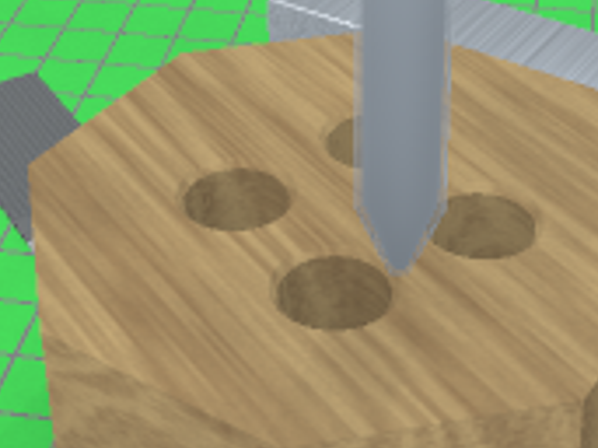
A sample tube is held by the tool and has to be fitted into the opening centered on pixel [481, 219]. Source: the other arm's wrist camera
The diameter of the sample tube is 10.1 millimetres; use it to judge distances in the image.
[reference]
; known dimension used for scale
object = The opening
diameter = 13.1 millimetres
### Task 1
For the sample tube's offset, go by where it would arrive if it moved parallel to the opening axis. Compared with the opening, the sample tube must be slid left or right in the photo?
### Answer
Right
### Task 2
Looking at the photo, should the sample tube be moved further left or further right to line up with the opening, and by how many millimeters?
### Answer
Further right, 9.4 mm
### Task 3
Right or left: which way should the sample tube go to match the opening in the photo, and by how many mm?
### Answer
Right, 9.4 mm
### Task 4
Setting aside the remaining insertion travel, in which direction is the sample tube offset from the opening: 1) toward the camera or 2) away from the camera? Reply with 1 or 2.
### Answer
1
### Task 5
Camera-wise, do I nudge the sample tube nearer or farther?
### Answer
farther
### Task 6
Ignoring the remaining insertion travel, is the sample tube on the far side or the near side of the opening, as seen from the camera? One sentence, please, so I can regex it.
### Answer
It is on the near side.
